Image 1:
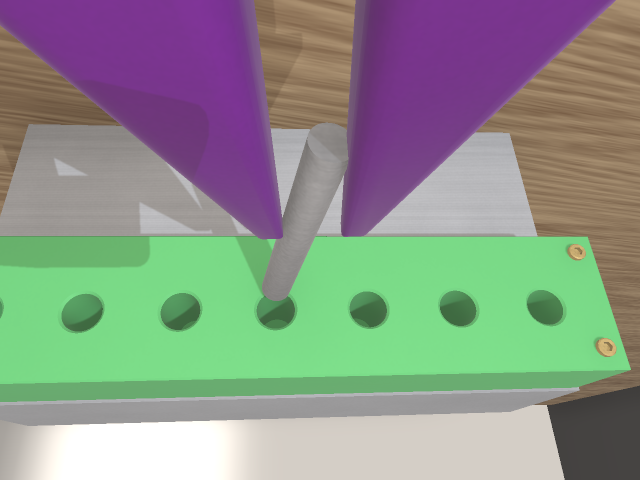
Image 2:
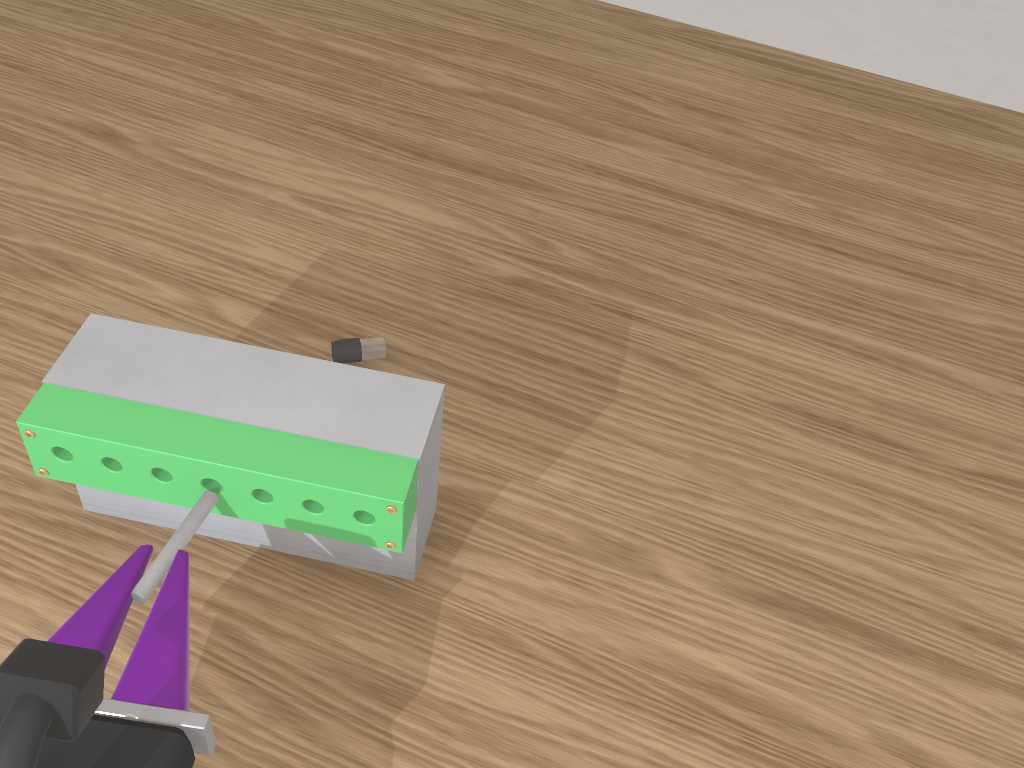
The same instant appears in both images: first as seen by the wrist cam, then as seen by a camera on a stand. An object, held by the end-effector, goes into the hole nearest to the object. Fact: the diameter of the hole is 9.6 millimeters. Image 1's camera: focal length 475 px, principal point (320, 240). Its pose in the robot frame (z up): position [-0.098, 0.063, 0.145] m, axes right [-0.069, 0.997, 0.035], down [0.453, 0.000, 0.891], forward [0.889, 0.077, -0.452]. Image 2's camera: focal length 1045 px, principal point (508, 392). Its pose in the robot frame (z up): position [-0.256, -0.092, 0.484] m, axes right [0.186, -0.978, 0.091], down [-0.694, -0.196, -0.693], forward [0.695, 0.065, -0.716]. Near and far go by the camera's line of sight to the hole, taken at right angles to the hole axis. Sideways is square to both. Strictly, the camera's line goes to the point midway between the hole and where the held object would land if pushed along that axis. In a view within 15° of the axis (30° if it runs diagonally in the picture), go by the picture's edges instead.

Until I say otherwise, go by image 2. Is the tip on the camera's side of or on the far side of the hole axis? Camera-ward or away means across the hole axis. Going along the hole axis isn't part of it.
far side

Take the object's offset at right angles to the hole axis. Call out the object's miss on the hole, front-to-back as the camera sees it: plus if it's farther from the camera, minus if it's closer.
+4.8 mm

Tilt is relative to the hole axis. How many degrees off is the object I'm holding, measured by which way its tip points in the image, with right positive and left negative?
8.0°

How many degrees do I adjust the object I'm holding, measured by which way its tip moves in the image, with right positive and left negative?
-8.0°

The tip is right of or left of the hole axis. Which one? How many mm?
1.9 mm right

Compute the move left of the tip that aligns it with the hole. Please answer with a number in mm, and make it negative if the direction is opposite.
1.9
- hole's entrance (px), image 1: (275, 309)
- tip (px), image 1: (276, 287)
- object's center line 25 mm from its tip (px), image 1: (292, 244)
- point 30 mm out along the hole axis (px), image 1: (273, 259)
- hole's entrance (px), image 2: (211, 486)
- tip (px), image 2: (211, 496)
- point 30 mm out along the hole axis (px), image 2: (184, 539)
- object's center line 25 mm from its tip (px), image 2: (181, 537)
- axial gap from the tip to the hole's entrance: 1.7 mm
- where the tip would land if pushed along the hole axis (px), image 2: (212, 493)
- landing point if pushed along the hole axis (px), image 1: (276, 289)
